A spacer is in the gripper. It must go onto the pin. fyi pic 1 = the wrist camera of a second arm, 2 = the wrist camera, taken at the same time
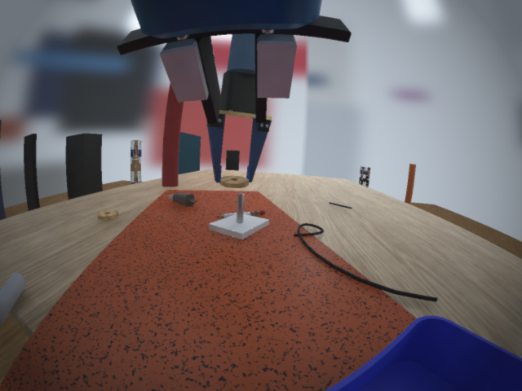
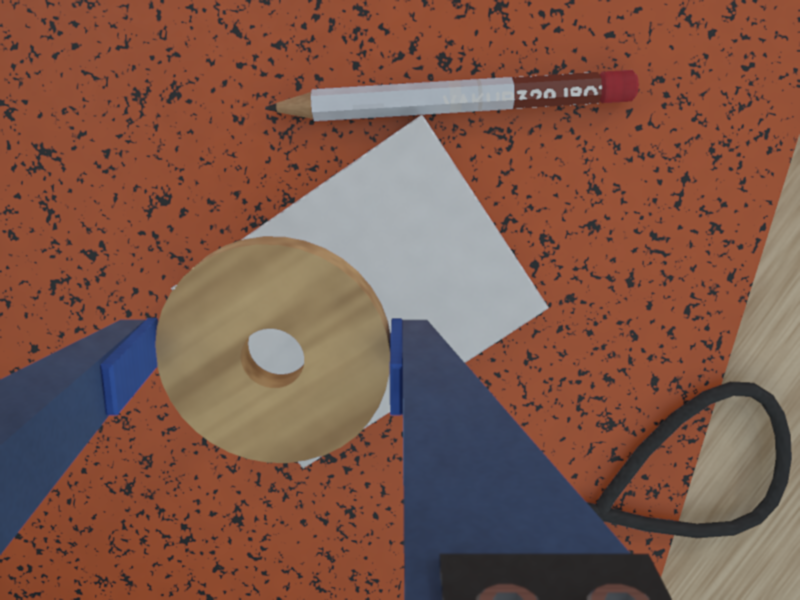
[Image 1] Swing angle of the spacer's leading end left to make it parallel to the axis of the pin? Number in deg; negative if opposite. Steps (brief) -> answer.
Leading end at (234, 183)
10 mm back along its center line: (234, 176)
If it were straight, that would be at (234, 176)
The difference has a component of 0.1 px right
At about 0.72 px/mm, that's 0.1 / 0.72 = 0.1 mm
Its back end leans asin(0.1 / 10) = 1° that way, so its leading end points left
Answer: -1
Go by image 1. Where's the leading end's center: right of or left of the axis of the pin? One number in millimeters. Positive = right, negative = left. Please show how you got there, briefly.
Leading end at (234, 183), pin at (240, 193)
Gap along the axis ≈ 13.4 mm
Pushed straight on, it lands at (233, 193)
Its miss has a component of 7.1 px left
Scale that way ≈ 0.71 px/mm
Offset = 7.1 / 0.71 = 10.0 mm
Answer: -10.0
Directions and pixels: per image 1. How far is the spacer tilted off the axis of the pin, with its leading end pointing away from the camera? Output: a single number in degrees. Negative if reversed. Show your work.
If it were straight, the spacer would be seen about 82° from end-on
It's seen about 73° from end-on
Its back end leans 82 - 73 = 9° closer to the camera, so its leading end points farther from the camera
Answer: +9
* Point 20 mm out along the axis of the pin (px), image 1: (241, 179)
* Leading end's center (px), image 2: (279, 345)
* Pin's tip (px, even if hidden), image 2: (336, 351)
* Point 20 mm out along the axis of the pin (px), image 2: (327, 378)
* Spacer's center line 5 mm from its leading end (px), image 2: (273, 356)
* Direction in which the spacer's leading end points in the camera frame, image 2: [0.04, -0.32, 0.95]
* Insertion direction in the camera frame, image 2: [0.00, -0.16, 0.99]
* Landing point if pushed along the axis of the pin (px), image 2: (289, 330)
